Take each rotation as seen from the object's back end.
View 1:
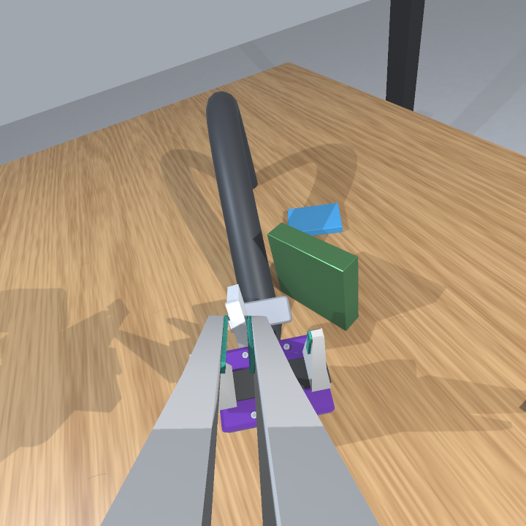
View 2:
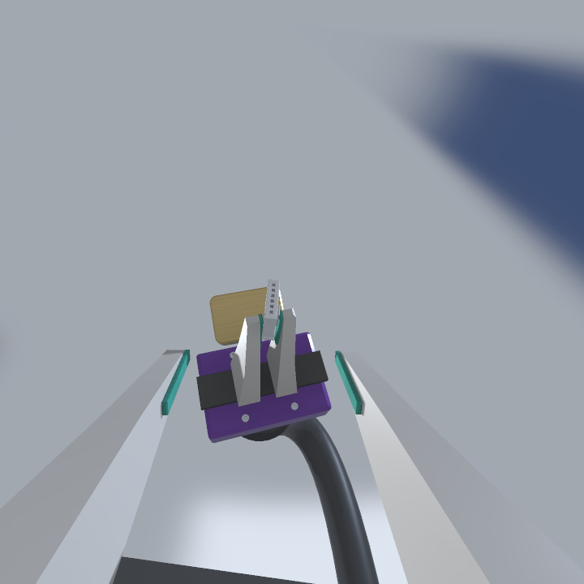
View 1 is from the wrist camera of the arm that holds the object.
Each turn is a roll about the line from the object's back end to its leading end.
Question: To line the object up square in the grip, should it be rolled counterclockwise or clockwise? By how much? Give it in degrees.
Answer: 18 degrees clockwise
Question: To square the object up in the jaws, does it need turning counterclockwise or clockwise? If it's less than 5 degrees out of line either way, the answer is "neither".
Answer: clockwise
